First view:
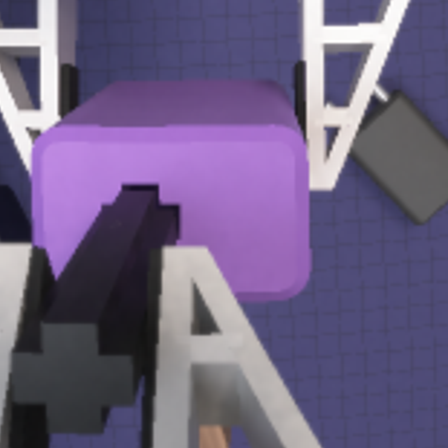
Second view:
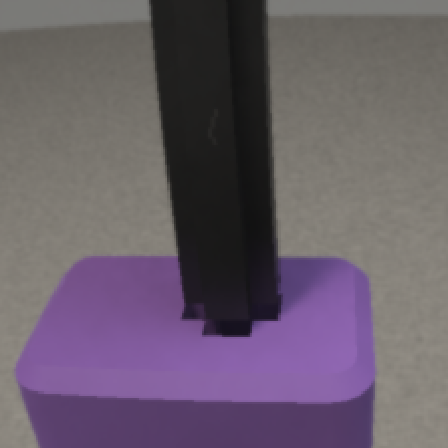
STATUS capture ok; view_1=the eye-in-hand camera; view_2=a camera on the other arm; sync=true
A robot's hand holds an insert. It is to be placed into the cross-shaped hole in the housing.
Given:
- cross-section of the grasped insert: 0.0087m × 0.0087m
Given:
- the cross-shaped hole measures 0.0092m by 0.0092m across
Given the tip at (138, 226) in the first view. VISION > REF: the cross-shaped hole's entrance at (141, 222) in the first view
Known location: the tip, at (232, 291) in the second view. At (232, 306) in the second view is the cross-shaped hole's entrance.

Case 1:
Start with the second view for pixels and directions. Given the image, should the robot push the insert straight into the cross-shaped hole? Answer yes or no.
Yes. It's lined up and straight, so push it straight in.
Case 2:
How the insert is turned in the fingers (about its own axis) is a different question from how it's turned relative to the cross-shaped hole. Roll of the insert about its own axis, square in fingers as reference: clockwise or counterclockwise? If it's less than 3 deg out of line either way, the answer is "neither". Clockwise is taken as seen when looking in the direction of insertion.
neither
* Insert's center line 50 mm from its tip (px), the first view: (72, 377)
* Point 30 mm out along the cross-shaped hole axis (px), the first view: (108, 292)
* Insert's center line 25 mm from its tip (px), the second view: (211, 27)
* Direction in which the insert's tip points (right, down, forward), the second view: [0.01, 0.87, 0.49]
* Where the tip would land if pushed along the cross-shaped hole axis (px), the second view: (233, 305)
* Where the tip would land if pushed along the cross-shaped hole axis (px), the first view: (139, 223)
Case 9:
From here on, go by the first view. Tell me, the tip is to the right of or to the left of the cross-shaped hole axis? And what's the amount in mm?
Left, 0.2 mm
